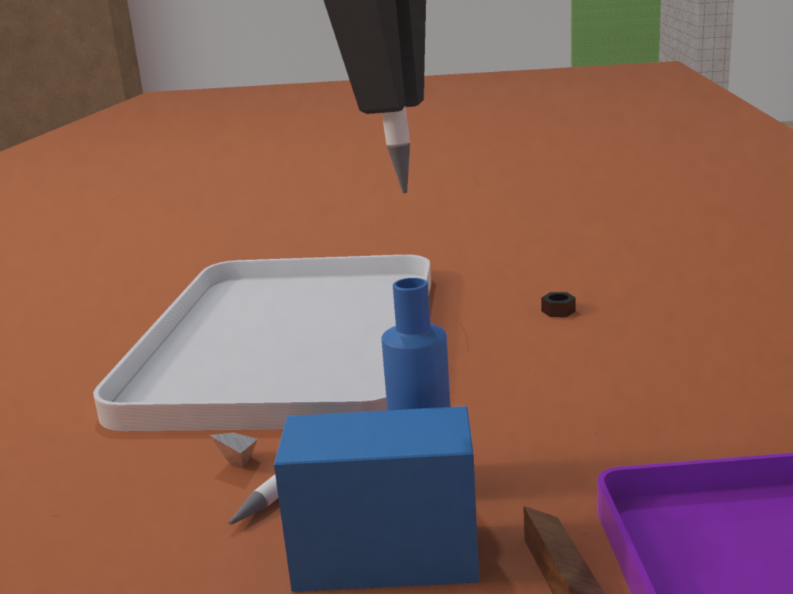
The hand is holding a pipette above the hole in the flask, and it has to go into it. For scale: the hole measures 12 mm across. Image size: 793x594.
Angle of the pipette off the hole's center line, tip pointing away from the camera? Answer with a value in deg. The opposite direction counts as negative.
-3
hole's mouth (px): (410, 283)
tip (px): (405, 193)
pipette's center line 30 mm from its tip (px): (394, 116)
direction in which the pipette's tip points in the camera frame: [0.14, 0.94, 0.30]
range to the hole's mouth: 36.6 cm
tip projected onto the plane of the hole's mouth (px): (411, 286)
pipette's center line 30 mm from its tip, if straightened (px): (399, 116)
